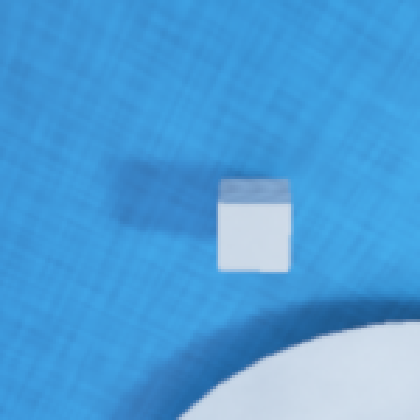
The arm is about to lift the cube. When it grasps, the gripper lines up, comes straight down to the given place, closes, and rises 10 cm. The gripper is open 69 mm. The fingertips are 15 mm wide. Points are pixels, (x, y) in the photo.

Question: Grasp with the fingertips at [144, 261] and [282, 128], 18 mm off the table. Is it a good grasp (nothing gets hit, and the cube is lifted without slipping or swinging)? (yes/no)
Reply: no
